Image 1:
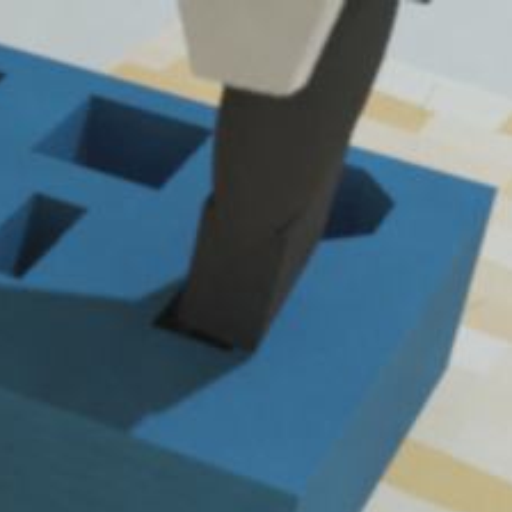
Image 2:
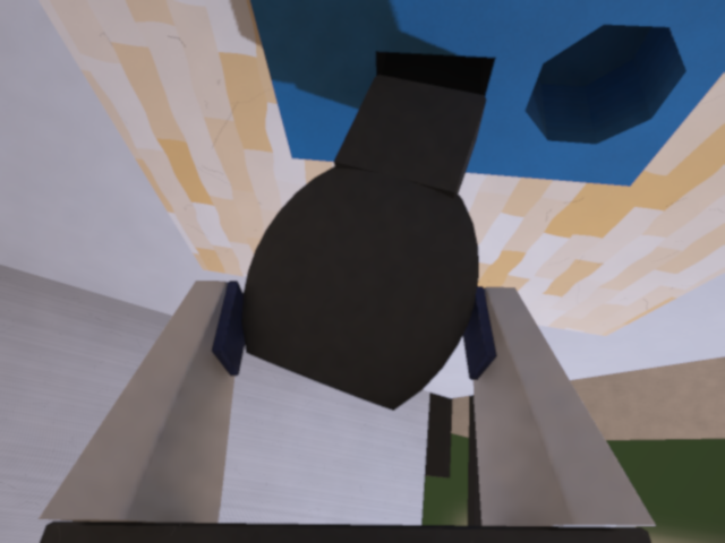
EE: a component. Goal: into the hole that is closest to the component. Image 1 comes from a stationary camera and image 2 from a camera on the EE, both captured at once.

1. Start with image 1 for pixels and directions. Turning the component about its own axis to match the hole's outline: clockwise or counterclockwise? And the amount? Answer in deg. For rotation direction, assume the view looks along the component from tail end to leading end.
1° clockwise

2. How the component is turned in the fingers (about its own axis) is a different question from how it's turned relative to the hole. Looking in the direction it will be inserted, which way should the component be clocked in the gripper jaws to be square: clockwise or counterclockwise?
Clockwise

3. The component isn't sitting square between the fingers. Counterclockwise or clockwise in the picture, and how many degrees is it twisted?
Counterclockwise, 7°

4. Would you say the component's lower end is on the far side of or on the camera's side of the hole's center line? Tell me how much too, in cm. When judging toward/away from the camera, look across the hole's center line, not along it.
0.13 cm to the camera's side

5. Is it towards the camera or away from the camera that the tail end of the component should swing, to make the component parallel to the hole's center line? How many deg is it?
14° away

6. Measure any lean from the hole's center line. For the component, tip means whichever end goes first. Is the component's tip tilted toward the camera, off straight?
No.

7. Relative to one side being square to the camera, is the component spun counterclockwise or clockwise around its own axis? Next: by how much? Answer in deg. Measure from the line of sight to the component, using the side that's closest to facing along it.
12° clockwise

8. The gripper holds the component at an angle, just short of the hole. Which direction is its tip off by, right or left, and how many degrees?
Left, 3 degrees

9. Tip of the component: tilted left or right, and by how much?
Left by 3°
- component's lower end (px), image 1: (248, 286)
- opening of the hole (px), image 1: (222, 298)
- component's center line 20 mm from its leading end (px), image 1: (269, 207)
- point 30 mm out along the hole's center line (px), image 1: (246, 151)
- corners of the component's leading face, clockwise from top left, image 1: (242, 222), (313, 251), (254, 354), (179, 322)
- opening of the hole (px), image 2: (431, 82)
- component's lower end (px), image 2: (428, 106)
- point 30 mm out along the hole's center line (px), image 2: (423, 163)
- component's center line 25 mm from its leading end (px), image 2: (399, 178)
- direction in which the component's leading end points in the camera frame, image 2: [0.35, -0.87, 0.33]
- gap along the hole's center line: 0.42 cm
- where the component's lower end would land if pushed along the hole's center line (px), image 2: (429, 96)
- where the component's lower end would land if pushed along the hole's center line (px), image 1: (244, 305)

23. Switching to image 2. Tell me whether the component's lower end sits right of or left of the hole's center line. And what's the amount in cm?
0.01 cm left
